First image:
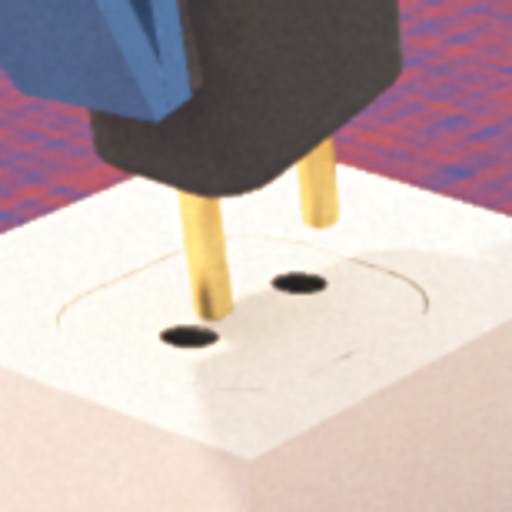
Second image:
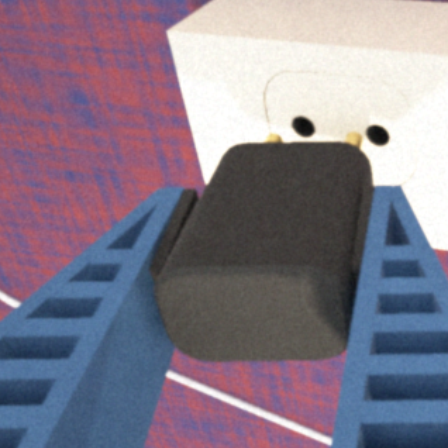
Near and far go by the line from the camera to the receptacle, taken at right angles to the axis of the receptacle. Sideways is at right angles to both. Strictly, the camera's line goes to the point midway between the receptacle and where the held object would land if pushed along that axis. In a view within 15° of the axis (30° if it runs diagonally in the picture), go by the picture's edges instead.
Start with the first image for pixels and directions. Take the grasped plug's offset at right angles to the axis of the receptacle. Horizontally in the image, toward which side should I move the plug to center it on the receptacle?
The left.
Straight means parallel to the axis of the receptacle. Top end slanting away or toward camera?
toward
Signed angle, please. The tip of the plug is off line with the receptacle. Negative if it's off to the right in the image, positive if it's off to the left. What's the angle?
-7.9°
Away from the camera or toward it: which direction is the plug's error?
Away from the camera.
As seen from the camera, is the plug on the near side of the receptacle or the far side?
far
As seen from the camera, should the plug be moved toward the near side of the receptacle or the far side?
near
